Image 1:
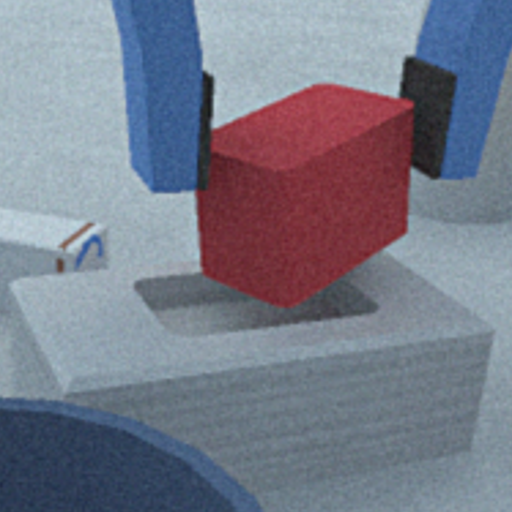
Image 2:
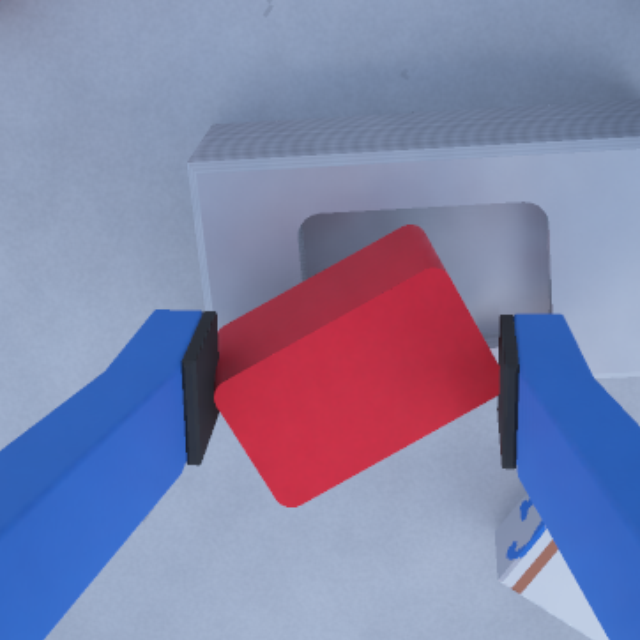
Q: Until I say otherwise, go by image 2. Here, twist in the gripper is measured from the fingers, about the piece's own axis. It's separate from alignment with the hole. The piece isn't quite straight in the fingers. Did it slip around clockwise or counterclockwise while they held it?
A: It slipped around counterclockwise, 29 degrees.

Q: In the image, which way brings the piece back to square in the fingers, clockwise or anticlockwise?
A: clockwise

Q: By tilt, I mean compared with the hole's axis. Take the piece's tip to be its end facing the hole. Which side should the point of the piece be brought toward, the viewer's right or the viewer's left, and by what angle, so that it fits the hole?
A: The viewer's right, 8°

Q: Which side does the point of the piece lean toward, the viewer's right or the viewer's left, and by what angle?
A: The viewer's left, 8°

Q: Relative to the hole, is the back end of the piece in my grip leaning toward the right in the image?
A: Yes

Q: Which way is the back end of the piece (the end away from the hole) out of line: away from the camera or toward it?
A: Toward it

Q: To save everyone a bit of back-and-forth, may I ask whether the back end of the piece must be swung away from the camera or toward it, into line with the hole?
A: Away

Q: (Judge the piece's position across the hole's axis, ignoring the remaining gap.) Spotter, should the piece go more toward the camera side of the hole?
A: Yes

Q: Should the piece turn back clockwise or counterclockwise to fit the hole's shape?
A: clockwise

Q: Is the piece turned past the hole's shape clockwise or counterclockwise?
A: counterclockwise

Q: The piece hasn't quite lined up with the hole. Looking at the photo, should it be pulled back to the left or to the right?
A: It should be pulled back to the right.

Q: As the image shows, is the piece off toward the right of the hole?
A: No

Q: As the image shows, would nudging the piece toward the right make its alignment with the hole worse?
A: No
